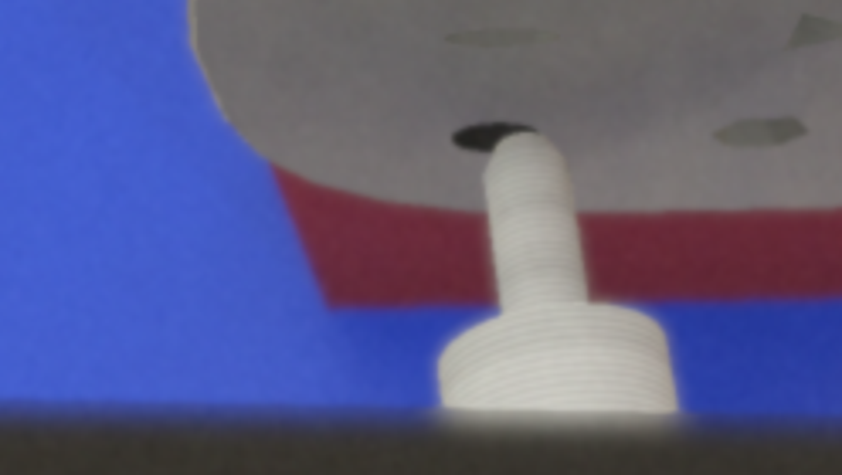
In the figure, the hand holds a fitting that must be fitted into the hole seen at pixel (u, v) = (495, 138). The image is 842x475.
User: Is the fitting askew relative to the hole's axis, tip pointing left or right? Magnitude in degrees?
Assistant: 5.2° left
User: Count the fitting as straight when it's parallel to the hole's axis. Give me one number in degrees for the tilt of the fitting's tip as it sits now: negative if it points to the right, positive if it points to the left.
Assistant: +5.2°
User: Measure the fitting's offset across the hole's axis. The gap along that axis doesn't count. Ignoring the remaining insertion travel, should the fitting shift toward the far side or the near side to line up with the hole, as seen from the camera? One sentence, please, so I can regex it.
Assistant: It should shift toward the far side.
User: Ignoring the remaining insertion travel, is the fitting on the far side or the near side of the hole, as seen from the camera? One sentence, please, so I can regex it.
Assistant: It is on the near side.
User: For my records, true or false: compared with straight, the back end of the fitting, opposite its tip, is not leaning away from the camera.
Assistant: True
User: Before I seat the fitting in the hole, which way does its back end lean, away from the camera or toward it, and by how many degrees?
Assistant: Toward the camera, by 15.0 degrees.
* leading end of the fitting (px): (522, 148)
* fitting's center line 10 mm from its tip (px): (547, 321)
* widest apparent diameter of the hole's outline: 90 px
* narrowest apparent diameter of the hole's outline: 29 px
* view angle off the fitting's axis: 56.8°
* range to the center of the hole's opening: 8.4 cm
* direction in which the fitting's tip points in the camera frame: [-0.11, -0.91, 0.40]
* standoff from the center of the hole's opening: 2 mm
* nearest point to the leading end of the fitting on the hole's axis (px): (496, 179)
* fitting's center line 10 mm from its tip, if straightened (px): (528, 340)
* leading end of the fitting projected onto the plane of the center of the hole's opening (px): (521, 104)
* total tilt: 15.9°
